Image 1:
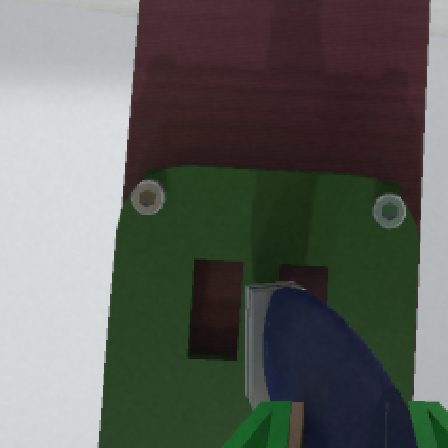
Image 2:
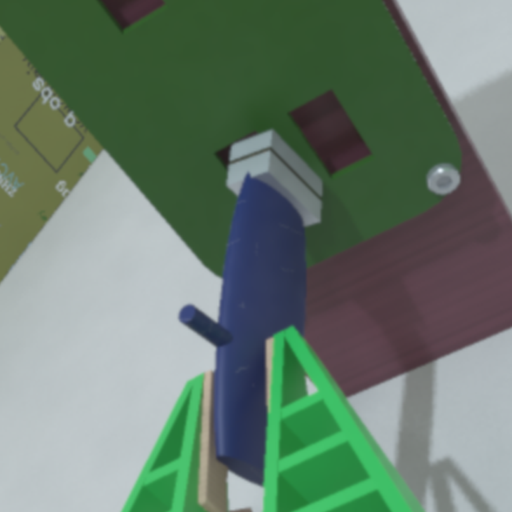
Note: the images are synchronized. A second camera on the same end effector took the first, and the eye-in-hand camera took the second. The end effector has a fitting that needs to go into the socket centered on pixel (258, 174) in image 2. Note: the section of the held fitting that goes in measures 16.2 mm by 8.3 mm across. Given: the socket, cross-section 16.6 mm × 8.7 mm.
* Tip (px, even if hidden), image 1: (268, 334)
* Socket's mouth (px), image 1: (301, 314)
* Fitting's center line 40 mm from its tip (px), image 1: (337, 417)
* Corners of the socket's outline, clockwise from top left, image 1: (279, 263), (328, 266), (323, 365), (273, 363)
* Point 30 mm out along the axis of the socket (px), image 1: (289, 412)
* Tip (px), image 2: (278, 161)
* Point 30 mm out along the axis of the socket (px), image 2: (268, 285)
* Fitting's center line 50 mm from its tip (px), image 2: (253, 428)
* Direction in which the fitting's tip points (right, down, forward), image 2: [0.09, -0.87, 0.48]
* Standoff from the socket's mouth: 2.9 mm
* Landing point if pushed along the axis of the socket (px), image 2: (277, 152)
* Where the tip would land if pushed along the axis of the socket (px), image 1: (270, 326)
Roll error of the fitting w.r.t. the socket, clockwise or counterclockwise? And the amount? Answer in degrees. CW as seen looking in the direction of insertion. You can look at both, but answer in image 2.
Counterclockwise, 3°
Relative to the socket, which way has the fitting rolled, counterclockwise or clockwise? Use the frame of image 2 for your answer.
Counterclockwise
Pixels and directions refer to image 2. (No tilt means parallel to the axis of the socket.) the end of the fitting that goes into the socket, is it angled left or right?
right
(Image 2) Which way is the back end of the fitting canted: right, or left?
It's canted left.
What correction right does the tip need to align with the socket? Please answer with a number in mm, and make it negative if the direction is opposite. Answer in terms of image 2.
-3.7
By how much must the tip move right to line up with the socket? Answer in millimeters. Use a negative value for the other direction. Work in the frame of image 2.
-3.7
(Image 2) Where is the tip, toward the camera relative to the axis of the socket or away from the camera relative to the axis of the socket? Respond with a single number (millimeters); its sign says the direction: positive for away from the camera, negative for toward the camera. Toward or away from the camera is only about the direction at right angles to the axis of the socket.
-4.3
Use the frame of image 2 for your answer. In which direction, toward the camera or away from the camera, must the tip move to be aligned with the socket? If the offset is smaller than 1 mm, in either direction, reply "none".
Away
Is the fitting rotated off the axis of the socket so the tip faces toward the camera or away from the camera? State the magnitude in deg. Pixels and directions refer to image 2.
Toward, 17°
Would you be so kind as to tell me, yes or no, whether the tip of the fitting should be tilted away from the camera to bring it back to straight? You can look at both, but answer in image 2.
Yes
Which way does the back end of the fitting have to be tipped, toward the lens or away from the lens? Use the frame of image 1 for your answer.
Away from the lens
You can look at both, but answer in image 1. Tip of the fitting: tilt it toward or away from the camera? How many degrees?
Toward, 14°
